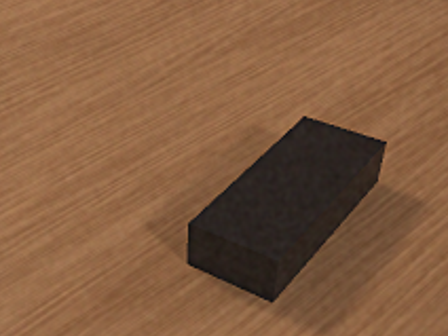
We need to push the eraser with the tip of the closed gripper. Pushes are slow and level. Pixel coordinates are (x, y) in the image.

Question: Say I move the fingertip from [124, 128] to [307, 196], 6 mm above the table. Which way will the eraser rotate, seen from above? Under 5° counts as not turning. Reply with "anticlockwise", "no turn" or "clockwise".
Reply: clockwise
